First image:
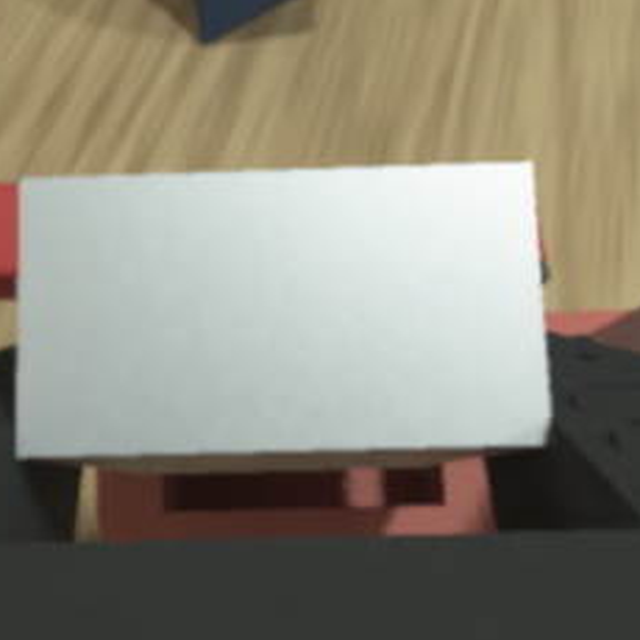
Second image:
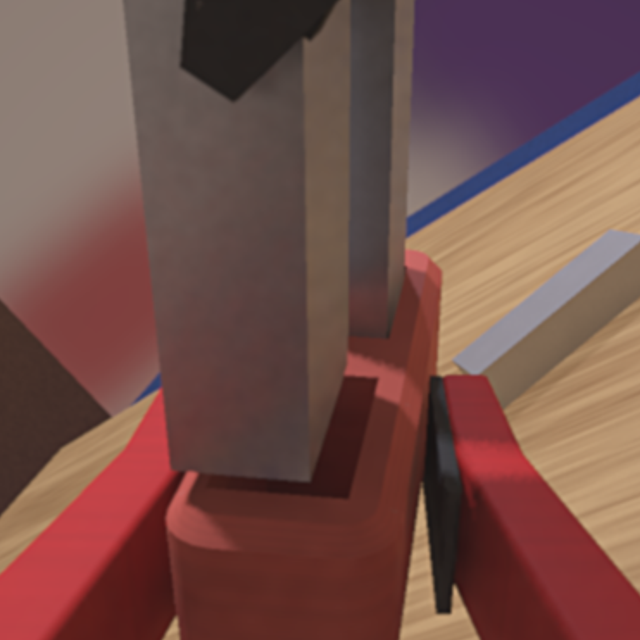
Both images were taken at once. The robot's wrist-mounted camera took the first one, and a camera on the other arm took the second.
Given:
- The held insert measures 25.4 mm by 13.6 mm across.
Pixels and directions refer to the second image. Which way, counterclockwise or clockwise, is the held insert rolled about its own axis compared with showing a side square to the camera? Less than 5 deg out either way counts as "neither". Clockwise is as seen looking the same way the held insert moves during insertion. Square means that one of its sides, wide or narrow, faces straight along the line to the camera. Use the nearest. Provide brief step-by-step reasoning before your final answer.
Across its leading end, its midline runs from (204, 406) to (330, 416)
Square to the camera, that would run from (202, 413) to (331, 409)
So it's rolled about 13° clockwise
So: clockwise
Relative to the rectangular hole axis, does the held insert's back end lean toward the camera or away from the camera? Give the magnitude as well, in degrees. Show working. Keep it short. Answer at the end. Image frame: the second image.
If it were straight, the held insert would be seen about 61° from end-on
It's seen about 61° from end-on
Its back end leans 61 - 61 = 0°
So: 0 deg
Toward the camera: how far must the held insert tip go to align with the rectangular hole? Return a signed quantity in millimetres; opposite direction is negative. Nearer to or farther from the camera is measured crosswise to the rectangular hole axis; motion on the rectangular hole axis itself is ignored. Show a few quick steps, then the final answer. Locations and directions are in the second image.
Leading end at (267, 411), rectangular hole at (300, 427)
Gap along the axis ≈ 2.8 mm
Pushed straight in, it lands at (268, 434)
Its miss has a component of 6.0 px toward the camera
Scale that way ≈ 4.67 px/mm
Offset = 6.0 / 4.67 = 1.3 mm
So: -1.3
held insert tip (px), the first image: (279, 394)
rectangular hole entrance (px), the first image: (301, 430)
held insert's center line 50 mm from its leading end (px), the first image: (278, 337)
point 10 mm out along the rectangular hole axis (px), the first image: (303, 425)
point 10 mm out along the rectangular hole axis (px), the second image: (298, 344)
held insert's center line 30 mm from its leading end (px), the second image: (256, 123)
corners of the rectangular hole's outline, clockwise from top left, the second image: (262, 368), (379, 377), (348, 499), (205, 487)
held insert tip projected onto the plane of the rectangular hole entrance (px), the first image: (279, 396)
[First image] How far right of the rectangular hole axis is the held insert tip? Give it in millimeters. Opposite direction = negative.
-2.1
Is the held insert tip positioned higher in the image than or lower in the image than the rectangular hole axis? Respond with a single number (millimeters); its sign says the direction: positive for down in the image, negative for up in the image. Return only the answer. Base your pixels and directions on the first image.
-3.1
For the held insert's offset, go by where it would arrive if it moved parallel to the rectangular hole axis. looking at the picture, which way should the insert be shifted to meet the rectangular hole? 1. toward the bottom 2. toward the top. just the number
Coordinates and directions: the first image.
1
